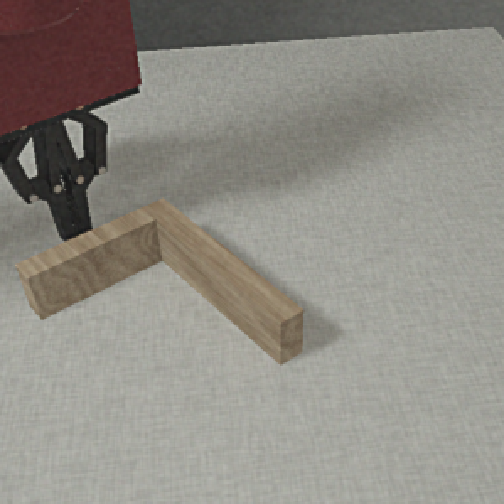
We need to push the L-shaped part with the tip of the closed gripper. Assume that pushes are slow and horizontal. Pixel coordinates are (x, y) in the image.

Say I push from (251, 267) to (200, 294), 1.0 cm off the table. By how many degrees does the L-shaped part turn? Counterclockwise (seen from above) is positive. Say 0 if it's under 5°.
-15
